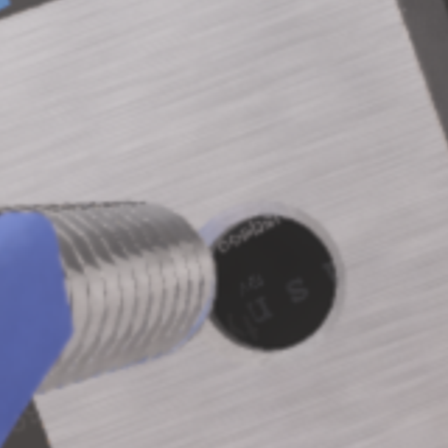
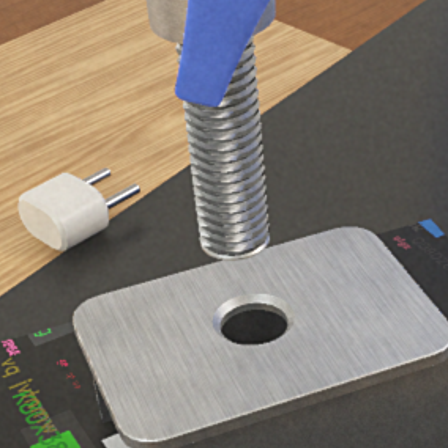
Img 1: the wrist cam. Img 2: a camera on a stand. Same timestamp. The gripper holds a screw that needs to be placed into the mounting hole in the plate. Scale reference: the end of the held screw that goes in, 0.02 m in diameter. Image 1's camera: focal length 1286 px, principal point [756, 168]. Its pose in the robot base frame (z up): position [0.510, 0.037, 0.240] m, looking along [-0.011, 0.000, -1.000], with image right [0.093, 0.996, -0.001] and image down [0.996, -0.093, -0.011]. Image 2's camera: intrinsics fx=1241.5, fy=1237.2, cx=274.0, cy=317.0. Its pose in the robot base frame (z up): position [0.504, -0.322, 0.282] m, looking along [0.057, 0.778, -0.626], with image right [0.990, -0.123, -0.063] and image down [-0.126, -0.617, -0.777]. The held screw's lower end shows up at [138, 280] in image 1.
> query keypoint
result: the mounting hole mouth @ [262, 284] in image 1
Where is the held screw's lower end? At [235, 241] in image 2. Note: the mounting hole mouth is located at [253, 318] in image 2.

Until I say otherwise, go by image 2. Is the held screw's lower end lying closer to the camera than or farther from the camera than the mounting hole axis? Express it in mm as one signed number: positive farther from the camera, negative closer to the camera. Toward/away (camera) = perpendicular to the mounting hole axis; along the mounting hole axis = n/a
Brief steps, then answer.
Image 2: tip at [235, 241], mounting hole at [253, 318]
Image 1: tip at [138, 280], mounting hole at [262, 284]
Let g be the gap along the axis, d the offset away from image 2's camera, and s the offset to the right in image 2
s ≈ -3.0 mm
In image 2 it looks 22.0 mm out along the axis: 0.78 g + 0.63 d = 22.0
In image 1 it looks 13.7 mm out along the axis: 0.37 g - 0.92 d + 0.15 s = 13.7
Solving: g = 30.7 mm, d = -3.0 mm
So: -3.0

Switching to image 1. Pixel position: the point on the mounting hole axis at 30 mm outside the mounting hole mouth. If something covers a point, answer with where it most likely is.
[168, 303]

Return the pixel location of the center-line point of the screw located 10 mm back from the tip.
[96, 287]

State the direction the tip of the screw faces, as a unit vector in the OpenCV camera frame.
[0.00, 0.01, 1.00]

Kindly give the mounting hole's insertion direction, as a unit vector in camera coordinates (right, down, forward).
[0.00, 0.01, 1.00]

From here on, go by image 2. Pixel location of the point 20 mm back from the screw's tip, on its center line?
[229, 180]

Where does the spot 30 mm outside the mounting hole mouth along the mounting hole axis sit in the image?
[245, 236]

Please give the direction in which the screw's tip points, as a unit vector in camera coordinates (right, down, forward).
[0.06, 0.78, 0.63]

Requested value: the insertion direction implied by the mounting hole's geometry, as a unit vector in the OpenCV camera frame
[0.06, 0.78, 0.63]

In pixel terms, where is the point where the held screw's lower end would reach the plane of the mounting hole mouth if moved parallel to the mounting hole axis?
[243, 326]

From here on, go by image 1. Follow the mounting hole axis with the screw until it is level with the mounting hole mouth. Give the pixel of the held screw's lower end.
[240, 264]
